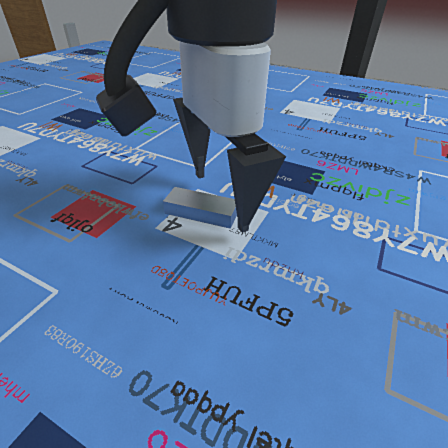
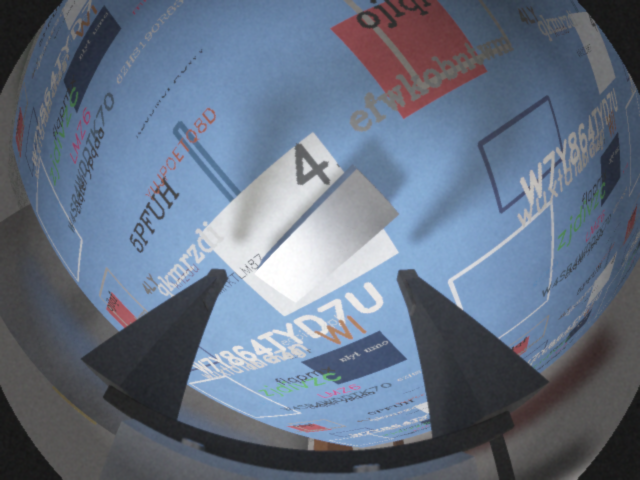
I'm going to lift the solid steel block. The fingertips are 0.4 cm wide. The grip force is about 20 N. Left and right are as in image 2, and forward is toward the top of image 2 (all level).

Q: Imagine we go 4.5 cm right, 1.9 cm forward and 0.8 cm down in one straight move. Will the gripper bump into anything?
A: Yes
